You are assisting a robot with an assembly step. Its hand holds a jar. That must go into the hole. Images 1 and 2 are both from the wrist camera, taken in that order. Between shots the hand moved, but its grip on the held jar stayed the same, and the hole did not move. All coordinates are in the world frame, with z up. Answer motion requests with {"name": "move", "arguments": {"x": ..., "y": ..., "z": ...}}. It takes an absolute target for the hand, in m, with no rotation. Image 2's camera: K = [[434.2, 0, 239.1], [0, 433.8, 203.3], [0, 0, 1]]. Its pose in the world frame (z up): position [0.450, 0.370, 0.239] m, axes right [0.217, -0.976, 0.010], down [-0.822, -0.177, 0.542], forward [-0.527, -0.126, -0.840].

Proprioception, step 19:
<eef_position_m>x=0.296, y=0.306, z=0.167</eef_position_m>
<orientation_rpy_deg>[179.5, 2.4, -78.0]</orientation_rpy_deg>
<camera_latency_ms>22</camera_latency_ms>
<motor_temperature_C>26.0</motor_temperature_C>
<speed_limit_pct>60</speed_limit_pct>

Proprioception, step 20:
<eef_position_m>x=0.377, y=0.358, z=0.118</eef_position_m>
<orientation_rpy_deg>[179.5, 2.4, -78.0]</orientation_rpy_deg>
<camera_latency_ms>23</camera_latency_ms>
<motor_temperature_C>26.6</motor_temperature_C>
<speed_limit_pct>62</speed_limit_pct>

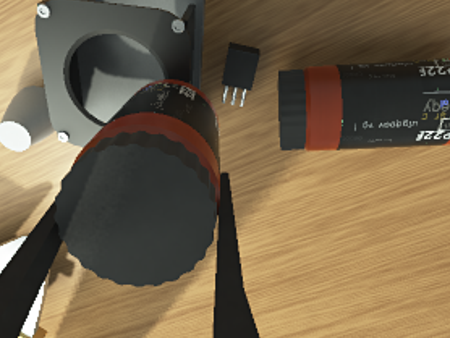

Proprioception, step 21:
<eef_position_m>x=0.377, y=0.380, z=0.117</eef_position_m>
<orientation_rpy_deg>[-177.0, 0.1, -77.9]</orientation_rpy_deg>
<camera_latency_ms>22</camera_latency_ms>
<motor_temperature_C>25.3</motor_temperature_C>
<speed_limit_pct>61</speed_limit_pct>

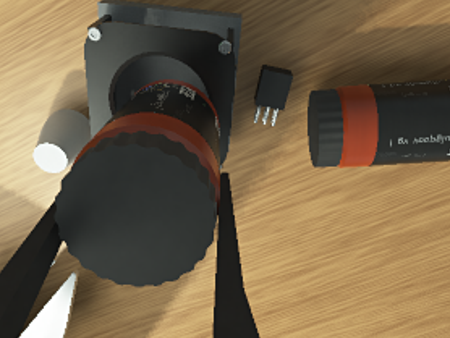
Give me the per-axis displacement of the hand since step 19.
x=0.081, y=0.074, z=-0.050
